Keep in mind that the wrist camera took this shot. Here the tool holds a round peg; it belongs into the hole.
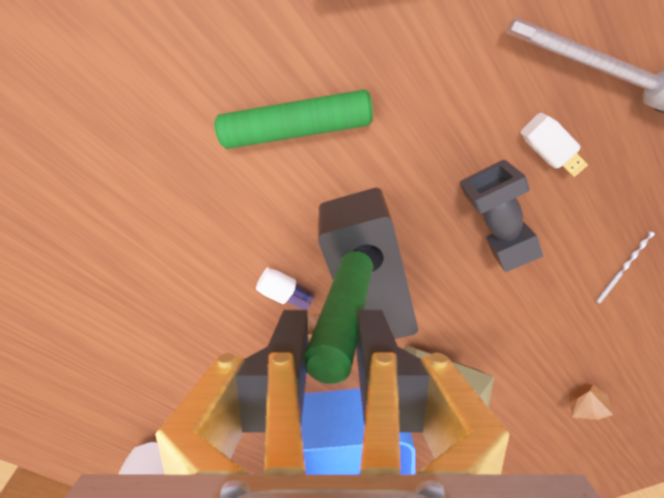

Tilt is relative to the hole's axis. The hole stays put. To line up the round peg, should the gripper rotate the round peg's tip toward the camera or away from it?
Rotate the tip 9° toward the camera.
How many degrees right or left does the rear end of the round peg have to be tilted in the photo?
11° right.
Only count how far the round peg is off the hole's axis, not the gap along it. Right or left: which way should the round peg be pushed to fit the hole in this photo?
It should be pushed to the right.
